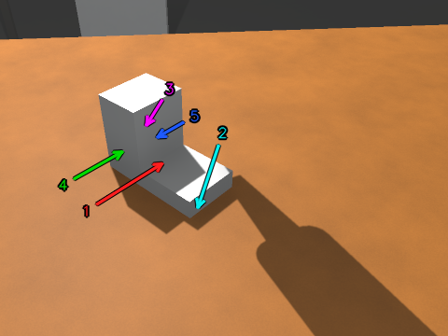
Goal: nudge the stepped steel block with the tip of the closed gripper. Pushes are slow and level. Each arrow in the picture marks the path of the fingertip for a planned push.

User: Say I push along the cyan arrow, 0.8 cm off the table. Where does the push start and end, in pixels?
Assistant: From [218, 145] to [198, 207]

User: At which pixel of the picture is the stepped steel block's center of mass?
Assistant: [153, 140]

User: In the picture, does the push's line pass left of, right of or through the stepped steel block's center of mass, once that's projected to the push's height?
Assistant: Right of it

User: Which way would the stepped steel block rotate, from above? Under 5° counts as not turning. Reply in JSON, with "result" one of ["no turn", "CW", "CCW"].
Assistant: {"result": "CW"}
